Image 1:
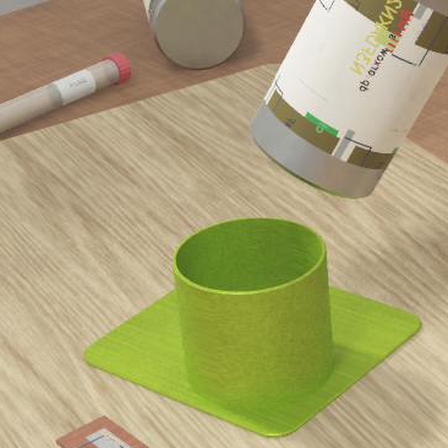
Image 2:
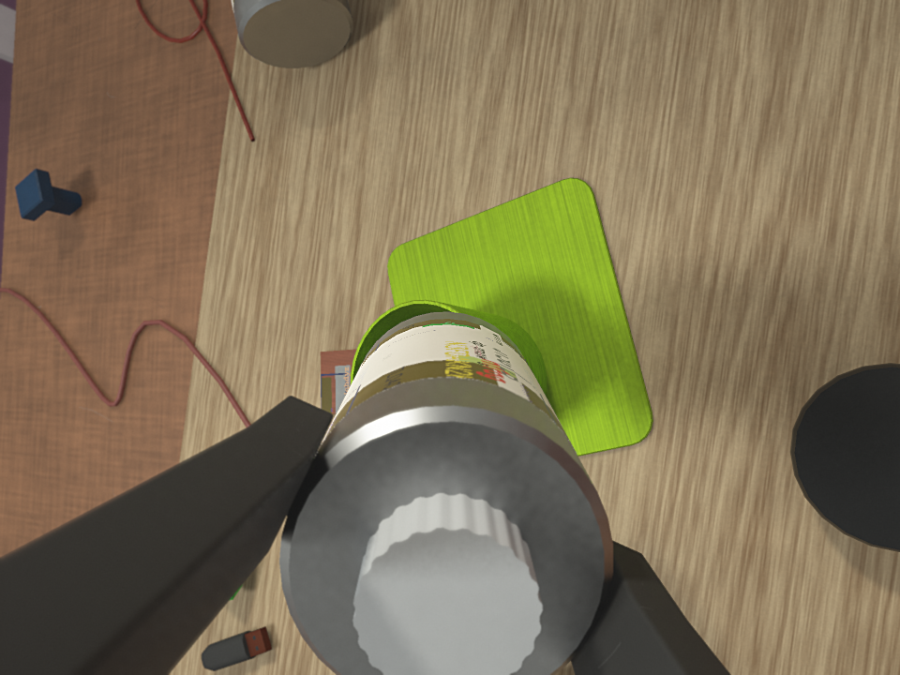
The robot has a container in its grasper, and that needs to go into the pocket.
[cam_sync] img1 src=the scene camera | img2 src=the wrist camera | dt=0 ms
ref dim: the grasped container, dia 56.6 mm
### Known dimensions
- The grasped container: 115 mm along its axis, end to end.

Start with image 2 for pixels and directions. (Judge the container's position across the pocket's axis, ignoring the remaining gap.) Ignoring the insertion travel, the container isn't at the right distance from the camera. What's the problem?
It's too close to the camera.
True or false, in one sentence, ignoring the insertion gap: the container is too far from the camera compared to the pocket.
False, it is not too far from the camera.
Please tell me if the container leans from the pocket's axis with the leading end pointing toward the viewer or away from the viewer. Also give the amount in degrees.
Away, 29°
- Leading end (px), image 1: [309, 161]
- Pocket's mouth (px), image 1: [248, 253]
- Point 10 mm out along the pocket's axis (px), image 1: [246, 231]
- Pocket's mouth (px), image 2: [417, 382]
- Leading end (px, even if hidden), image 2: [444, 399]
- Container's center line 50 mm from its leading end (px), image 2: [445, 457]
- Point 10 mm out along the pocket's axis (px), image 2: [403, 382]
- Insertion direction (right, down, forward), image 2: [0.47, 0.06, 0.88]
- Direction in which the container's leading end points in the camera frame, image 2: [-0.01, -0.19, 0.98]
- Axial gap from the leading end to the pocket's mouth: 32.7 mm
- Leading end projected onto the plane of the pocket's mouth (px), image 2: [488, 397]
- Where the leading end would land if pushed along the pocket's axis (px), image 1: [314, 232]
